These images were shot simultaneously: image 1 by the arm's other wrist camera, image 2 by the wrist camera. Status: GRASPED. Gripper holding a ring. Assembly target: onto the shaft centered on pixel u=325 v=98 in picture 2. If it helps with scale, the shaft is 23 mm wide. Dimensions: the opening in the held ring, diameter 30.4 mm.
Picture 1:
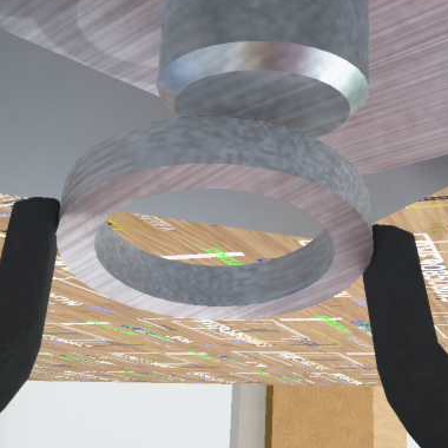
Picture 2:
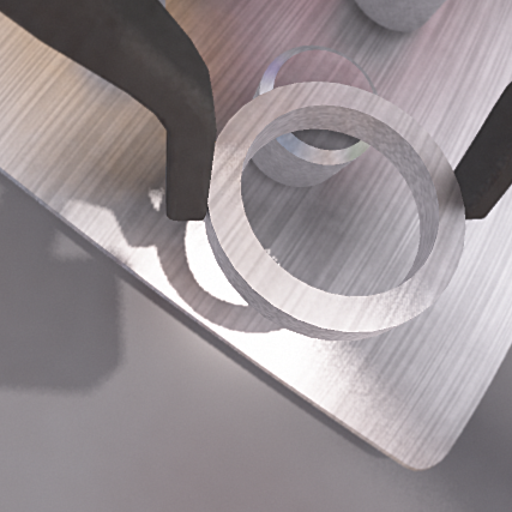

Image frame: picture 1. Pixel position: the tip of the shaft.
(261,110)

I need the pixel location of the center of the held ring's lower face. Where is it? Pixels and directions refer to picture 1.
(215,211)

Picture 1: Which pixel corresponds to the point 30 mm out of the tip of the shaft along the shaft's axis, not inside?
(251,393)

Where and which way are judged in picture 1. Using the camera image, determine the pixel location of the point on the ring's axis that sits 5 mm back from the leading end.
(214,243)

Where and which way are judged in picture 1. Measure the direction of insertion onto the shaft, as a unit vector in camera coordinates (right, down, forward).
[0.05, -0.96, 0.29]

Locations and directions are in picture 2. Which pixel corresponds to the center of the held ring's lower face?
(332,211)

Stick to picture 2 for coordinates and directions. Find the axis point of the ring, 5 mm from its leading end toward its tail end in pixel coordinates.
(342,197)

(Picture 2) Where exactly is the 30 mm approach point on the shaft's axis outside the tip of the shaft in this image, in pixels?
(397,7)

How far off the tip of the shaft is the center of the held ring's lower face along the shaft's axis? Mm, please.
5 mm

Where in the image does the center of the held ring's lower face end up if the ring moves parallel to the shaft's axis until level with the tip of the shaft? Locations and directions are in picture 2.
(321,217)

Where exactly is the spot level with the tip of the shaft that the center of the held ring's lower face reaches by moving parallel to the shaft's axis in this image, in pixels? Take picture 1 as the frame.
(217,173)

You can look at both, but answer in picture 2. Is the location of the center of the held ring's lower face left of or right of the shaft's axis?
Left

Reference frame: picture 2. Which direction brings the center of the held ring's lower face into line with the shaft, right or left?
Right

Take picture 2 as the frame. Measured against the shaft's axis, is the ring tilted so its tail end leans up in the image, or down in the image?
Up

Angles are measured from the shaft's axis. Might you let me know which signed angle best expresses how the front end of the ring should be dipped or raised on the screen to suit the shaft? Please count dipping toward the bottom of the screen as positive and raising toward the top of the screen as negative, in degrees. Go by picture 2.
-15°

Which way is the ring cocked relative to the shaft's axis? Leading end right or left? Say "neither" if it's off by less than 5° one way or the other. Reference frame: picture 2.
neither

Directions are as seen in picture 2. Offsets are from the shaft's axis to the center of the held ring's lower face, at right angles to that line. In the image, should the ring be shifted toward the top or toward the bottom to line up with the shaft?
Toward the top

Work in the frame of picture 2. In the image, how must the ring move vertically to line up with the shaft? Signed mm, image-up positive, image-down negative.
+21 mm
